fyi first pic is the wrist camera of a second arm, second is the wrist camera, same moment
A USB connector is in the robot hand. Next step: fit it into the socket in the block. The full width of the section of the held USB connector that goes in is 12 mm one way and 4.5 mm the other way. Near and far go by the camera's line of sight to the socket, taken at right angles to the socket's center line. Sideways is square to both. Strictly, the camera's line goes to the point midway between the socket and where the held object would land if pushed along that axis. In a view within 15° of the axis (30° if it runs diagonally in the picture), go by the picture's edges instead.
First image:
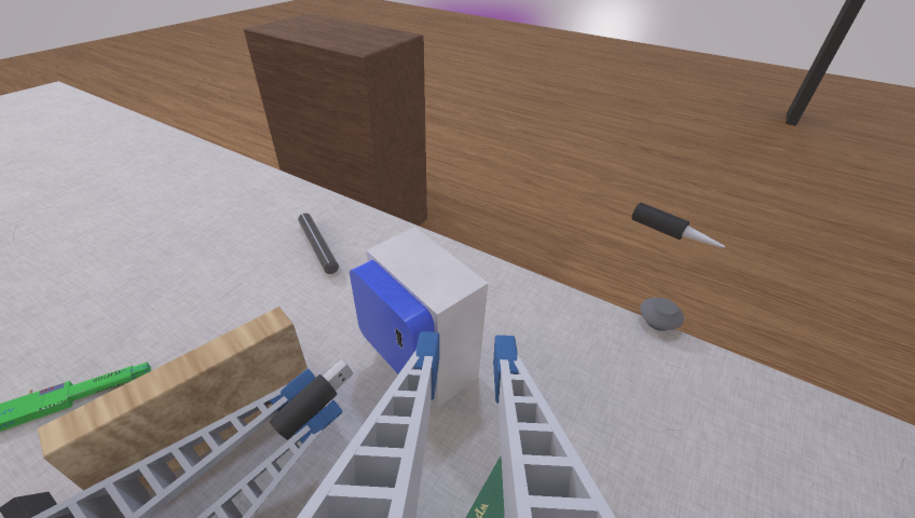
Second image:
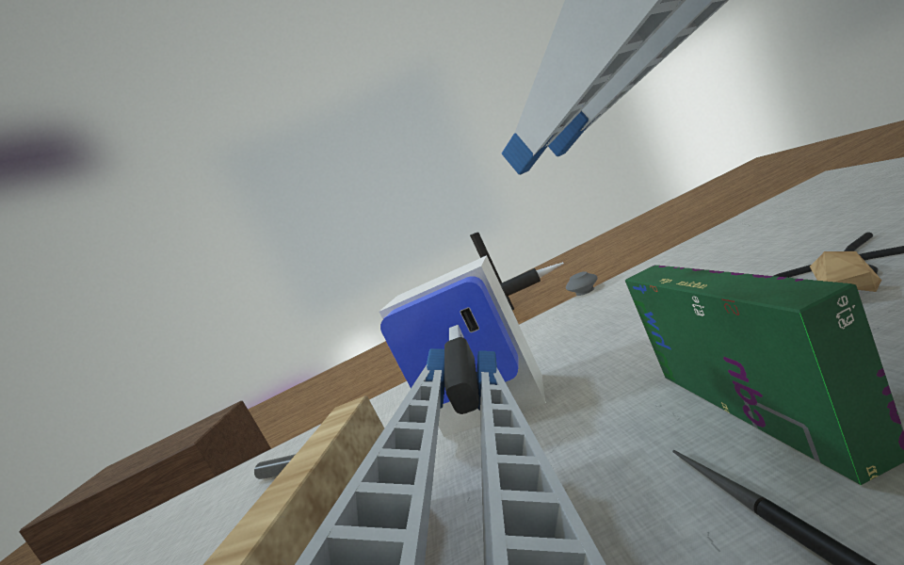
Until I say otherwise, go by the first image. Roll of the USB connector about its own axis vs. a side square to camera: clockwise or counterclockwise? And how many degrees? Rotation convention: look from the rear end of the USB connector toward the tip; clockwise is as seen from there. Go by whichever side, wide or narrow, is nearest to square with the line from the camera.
Counterclockwise, 30°

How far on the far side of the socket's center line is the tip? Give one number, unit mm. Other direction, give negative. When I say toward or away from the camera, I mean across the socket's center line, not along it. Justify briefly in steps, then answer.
The first image: tip at [347, 366], socket at [399, 338]
The second image: tip at [458, 337], socket at [469, 320]
Let g be the gap along the axis, d the offset away from the first image's camera, and s the offset downward in the first image
s ≈ -1.5 mm
In the first image it looks 28.7 mm out along the axis: 0.94 g + 0.33 d = 28.7
In the second image it looks 8.9 mm out along the axis: 0.34 g + 0.92 d - 0.17 s = 8.9
Solving: g = 31.3 mm, d = -2.2 mm
Final answer: -2.2

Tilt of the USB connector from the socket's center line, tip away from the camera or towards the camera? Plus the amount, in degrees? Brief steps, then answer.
If it were straight, the USB connector would be seen about 78° from end-on
It's seen about 85° from end-on
Its rear end leans 85 - 78 = 7° away from the camera, so its tip points towards the camera
Final answer: Towards, 7°

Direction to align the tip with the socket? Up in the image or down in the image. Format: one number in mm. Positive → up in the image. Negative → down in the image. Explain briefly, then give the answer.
Tip at [347, 366], socket at [399, 338]
Gap along the axis ≈ 31.3 mm
Pushed straight in, it lands at [398, 334]
Its miss has a component of 2.8 px up in the image
Scale that way ≈ 1.86 px/mm
Offset = 2.8 / 1.86 = 1.5 mm
Final answer: -1.5

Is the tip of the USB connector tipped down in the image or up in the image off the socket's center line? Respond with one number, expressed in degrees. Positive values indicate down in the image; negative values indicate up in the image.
-12

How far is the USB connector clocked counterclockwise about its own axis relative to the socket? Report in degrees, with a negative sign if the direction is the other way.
-4

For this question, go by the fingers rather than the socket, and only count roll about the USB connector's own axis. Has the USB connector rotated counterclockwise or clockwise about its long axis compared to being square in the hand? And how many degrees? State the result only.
Counterclockwise, 24°

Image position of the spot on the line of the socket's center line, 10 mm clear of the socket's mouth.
[383, 347]

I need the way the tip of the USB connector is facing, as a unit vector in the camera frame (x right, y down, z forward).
[0.67, -0.62, 0.41]

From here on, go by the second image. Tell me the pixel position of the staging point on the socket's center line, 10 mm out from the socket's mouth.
[467, 326]

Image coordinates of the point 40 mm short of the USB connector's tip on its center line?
[462, 395]

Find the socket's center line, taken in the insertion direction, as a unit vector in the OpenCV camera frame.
[0.17, -0.22, 0.96]

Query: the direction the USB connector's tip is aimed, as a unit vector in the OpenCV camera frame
[-0.02, -0.38, 0.92]

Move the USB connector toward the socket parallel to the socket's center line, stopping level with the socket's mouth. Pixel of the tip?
[467, 315]

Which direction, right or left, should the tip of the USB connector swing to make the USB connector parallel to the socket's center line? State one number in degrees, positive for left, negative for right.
-13

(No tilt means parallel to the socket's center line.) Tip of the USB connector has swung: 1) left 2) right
1

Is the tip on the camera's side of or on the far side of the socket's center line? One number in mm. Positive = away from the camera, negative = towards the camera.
-1.9

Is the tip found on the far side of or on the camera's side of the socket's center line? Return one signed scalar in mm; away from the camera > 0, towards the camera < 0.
-1.9
